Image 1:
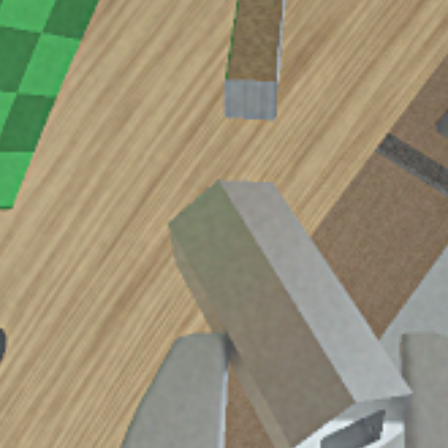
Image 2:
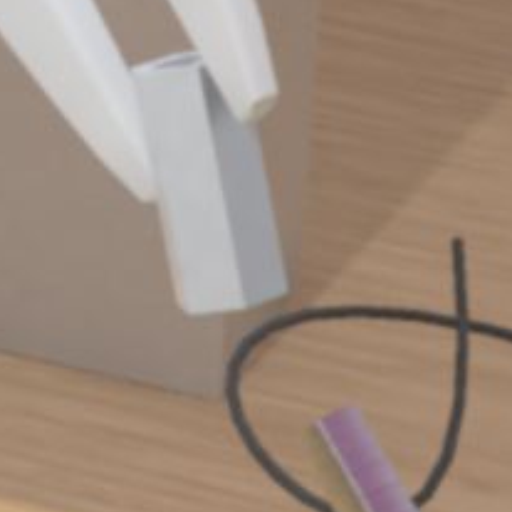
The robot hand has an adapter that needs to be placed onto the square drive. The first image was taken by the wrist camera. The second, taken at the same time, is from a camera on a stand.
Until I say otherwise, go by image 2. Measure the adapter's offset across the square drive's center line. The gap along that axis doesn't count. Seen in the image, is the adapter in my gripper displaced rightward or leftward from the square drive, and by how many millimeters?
Leftward, 3.4 mm
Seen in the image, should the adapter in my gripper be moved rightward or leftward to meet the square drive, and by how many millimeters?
Rightward, 3.4 mm
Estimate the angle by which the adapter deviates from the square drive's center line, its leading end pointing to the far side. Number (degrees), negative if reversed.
23
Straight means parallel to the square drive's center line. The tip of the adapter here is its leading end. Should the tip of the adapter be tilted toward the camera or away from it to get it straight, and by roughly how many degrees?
Toward the camera, 23°
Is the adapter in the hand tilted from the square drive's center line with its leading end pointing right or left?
Left
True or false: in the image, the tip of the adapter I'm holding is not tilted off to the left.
False
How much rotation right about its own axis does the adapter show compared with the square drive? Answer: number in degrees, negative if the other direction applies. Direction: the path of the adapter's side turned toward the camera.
4
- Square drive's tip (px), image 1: (250, 100)
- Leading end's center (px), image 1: (222, 222)
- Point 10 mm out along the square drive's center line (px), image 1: (246, 138)
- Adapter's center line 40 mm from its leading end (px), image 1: (339, 417)
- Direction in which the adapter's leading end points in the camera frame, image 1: [-0.46, -0.77, 0.44]
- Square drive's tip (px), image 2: (324, 421)
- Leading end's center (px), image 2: (232, 299)
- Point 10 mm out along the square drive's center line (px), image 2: (296, 373)
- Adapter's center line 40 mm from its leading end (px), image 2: (189, 81)
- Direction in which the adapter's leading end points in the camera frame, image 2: [0.19, 0.95, 0.25]
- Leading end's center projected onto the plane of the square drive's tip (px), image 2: (308, 431)
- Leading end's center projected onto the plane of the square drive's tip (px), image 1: (236, 109)
